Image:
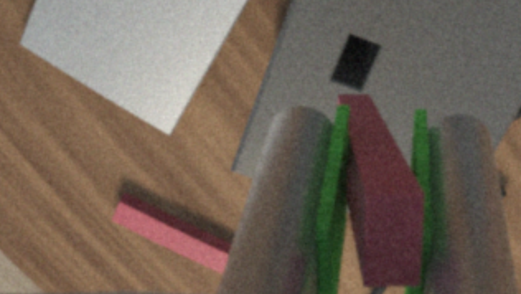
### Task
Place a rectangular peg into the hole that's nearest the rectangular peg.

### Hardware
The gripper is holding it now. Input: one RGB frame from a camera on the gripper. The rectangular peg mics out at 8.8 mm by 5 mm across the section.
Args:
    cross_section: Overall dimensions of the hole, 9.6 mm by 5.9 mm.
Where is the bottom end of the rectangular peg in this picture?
[352, 120]

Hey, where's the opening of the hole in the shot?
[355, 63]

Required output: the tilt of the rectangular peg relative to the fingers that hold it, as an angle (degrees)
21.5 deg

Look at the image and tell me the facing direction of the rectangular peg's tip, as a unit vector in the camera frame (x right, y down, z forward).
[-0.09, -0.07, 0.99]

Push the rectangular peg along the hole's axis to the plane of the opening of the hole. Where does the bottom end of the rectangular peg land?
[358, 80]

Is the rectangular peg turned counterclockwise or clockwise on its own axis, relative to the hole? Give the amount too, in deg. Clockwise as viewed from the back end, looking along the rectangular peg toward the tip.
counterclockwise, 19.6 deg

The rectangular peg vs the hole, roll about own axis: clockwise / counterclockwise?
counterclockwise

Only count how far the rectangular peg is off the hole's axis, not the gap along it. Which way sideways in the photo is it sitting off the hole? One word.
right

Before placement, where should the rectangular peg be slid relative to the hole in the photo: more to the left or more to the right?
It should be slid more to the left.

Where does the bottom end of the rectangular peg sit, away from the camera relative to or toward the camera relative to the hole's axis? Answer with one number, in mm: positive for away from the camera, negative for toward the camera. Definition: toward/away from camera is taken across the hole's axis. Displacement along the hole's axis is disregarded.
3.4

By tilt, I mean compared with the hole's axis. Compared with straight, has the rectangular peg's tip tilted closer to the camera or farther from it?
Farther from the camera.

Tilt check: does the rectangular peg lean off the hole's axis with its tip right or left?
left

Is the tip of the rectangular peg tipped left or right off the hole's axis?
left
